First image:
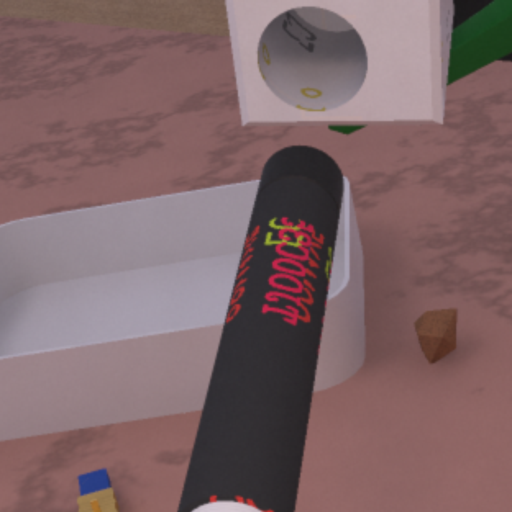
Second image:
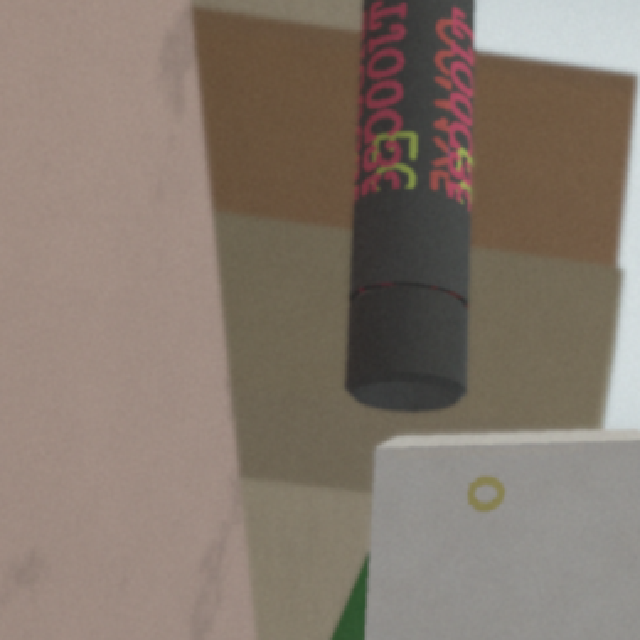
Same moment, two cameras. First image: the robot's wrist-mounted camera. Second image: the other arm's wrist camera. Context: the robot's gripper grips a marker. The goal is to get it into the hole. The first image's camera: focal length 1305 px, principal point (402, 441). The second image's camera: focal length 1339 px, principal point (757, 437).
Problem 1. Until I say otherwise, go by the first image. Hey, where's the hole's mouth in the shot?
(312, 60)
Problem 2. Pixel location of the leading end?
(303, 179)
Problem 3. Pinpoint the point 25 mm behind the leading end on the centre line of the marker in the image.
(288, 253)
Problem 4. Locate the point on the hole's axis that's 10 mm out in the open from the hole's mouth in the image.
(305, 84)
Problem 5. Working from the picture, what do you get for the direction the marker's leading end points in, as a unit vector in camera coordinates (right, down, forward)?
[0.04, -0.66, 0.75]
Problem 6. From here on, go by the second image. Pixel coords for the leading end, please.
(406, 397)
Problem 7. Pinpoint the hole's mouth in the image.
(539, 483)
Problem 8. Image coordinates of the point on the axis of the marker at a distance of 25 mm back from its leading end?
(412, 220)
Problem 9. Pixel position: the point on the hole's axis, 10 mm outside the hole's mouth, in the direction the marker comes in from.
(540, 408)
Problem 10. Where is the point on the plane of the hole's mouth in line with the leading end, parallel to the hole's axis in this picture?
(401, 491)
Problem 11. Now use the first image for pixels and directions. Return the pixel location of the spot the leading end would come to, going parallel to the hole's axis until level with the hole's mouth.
(311, 147)
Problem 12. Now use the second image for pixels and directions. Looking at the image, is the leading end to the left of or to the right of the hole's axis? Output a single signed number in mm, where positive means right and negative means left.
-17.1
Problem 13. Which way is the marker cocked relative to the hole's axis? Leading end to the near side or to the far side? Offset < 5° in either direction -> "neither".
neither
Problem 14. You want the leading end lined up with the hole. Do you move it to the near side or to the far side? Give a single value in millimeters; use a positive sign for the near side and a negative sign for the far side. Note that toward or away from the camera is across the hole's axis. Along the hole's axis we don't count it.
5.5
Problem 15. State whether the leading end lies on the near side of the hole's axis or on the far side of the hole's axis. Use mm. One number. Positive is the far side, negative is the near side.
5.5
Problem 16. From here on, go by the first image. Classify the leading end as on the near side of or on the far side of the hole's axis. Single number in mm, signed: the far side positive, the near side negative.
17.5
